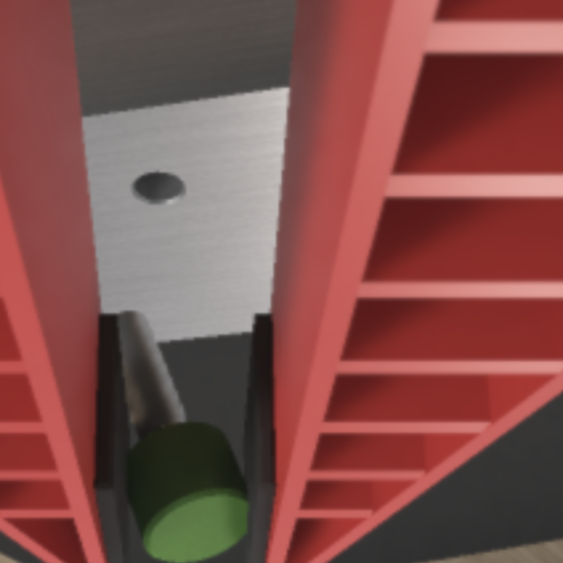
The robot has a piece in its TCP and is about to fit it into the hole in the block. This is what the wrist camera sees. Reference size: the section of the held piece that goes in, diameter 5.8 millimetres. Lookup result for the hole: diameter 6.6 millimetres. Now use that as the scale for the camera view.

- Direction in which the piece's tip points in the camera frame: [-0.30, -0.79, 0.54]
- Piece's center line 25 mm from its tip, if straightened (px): (120, 528)
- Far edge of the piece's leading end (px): (126, 345)
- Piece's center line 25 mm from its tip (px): (187, 494)
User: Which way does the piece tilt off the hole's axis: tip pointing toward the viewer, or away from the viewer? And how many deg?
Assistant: Away, 14°
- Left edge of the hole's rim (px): (134, 188)
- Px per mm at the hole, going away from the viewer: 4.5
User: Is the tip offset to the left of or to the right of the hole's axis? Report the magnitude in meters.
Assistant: Left, 0.0040 m
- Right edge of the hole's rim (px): (183, 189)
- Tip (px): (124, 328)
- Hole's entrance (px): (158, 188)
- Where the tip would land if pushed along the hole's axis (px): (128, 128)
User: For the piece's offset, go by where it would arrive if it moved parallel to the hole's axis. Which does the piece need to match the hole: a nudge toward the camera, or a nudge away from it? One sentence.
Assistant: It needs a nudge away from the camera.
